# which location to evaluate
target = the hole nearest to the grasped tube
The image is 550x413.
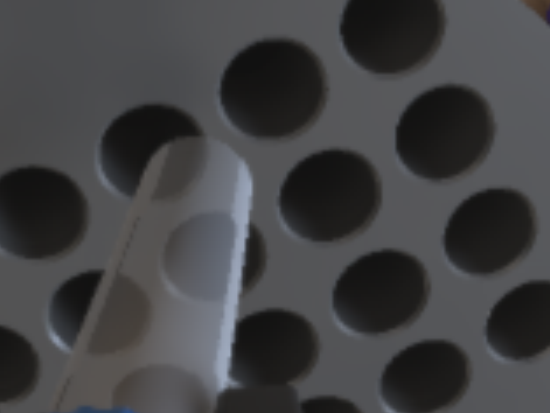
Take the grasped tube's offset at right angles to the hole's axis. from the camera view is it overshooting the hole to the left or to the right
to the right
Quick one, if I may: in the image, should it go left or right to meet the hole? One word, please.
left
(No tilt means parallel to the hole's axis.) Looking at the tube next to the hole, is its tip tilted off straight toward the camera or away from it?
Its tip is tilted off away from the camera.
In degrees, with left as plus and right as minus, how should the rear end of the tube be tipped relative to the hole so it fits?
-10.6°
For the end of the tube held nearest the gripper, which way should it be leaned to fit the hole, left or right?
right
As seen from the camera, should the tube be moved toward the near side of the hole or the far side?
far
